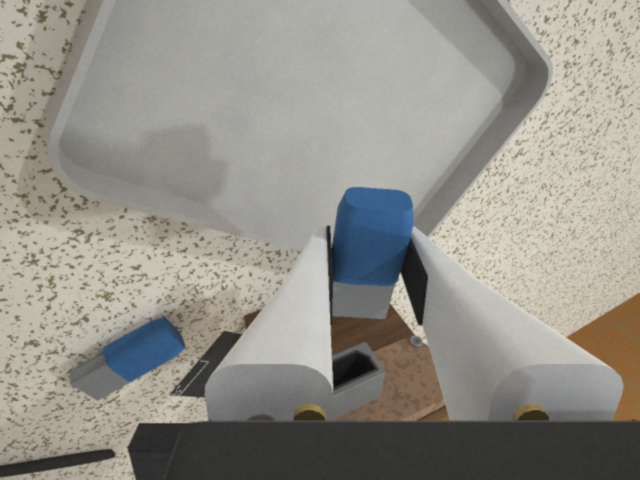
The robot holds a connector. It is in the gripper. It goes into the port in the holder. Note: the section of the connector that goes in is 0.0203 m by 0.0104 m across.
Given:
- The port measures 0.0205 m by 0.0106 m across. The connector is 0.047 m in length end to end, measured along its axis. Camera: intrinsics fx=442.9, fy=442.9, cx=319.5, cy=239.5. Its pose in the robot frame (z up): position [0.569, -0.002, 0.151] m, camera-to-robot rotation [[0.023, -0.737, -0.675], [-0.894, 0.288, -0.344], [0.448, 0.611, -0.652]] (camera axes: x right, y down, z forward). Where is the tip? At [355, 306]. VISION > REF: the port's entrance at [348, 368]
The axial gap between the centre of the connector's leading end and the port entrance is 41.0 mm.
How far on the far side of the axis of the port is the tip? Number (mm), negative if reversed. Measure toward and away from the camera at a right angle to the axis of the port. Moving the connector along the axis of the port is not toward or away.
0.0
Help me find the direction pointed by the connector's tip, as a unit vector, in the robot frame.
[-1.00, 0.09, 0.02]
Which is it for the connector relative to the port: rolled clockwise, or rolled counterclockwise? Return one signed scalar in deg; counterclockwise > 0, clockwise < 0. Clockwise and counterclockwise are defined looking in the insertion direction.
-27
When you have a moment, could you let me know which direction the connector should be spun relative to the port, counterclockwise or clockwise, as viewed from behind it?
Counterclockwise
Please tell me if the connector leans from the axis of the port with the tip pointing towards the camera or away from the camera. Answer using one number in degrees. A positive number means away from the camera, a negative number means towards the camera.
-4
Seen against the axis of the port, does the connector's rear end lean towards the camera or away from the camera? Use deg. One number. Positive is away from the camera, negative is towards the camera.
+4
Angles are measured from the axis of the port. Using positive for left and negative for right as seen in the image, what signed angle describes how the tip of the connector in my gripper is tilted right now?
3°
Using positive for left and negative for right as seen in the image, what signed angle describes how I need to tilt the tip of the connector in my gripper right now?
-3°
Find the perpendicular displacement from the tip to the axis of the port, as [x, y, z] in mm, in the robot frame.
[0.0, 0.0, 0.0]
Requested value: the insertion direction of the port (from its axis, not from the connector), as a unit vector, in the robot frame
[-1.00, 0.00, 0.00]
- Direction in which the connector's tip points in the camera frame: [-0.09, 0.77, 0.63]
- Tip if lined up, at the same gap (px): [355, 306]
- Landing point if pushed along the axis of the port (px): [348, 368]
